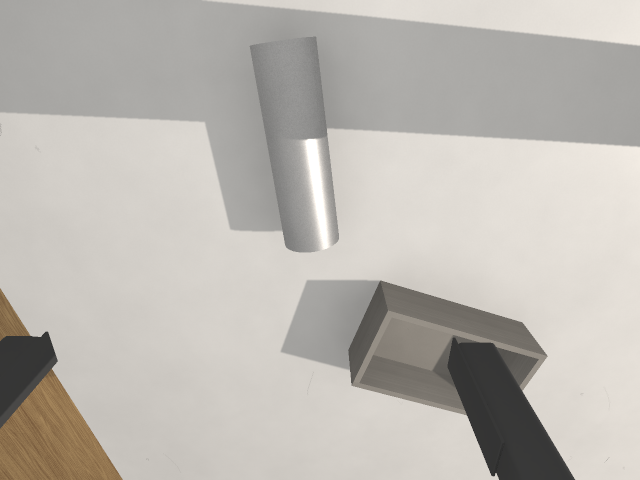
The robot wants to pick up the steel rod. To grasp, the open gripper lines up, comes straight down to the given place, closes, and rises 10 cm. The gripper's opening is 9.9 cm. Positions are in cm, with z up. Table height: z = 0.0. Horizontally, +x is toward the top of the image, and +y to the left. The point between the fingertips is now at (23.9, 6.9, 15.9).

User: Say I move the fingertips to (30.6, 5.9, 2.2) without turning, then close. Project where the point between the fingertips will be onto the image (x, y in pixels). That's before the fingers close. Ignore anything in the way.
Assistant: (305, 52)

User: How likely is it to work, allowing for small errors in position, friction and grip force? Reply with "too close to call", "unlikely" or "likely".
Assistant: unlikely

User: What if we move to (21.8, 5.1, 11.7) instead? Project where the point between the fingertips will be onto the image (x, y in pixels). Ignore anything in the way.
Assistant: (320, 316)

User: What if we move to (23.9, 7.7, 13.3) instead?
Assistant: (237, 292)
